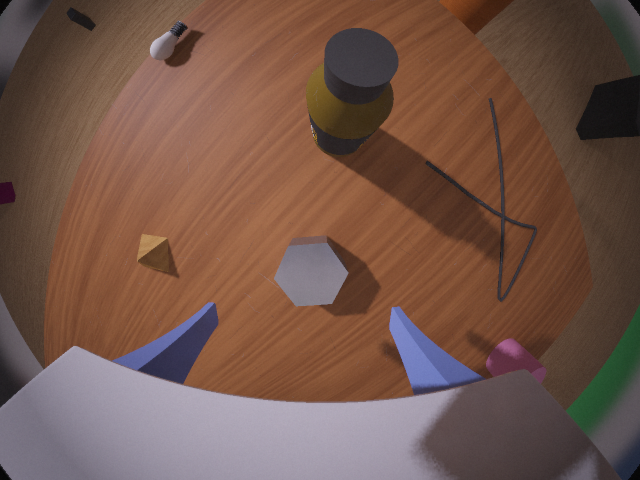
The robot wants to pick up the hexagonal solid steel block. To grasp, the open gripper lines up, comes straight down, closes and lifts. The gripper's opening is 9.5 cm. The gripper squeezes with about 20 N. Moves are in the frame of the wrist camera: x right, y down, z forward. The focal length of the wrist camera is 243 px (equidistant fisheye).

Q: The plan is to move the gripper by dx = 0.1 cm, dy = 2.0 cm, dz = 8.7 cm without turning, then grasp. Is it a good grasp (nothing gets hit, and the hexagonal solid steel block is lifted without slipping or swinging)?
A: No
